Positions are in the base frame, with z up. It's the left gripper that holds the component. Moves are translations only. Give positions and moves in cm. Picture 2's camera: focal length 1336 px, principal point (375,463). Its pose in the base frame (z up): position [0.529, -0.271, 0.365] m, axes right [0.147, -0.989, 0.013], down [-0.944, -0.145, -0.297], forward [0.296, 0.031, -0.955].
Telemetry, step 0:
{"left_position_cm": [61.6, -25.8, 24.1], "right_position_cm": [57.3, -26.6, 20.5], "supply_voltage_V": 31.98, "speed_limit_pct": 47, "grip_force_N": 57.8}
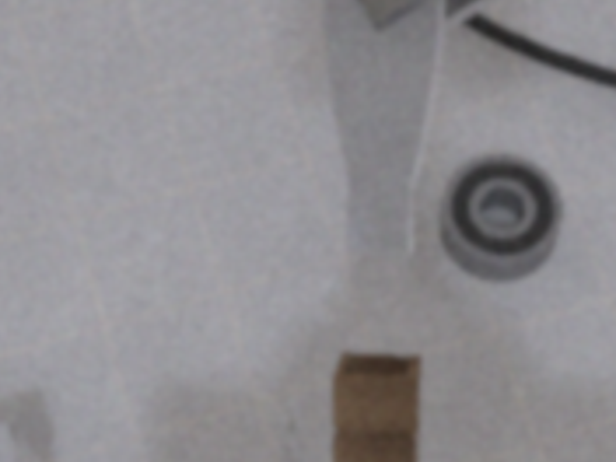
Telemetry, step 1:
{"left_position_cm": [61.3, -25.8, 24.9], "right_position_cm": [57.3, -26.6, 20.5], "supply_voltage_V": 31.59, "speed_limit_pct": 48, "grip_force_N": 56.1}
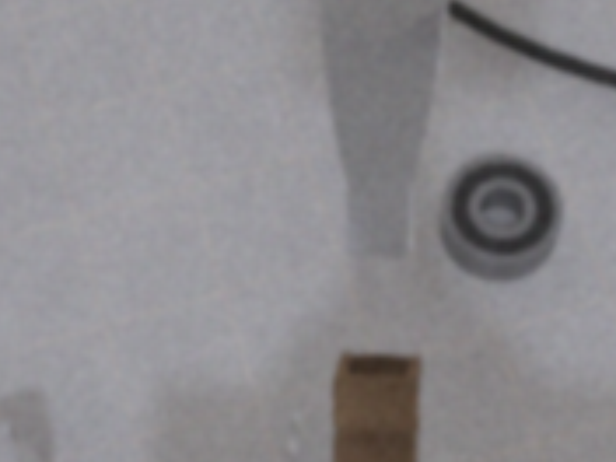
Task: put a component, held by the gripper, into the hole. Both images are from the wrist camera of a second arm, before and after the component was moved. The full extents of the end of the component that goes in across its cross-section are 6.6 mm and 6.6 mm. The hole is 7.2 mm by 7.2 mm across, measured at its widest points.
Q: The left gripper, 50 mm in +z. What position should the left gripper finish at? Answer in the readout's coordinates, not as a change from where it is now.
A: [61.3, -25.8, 29.9]
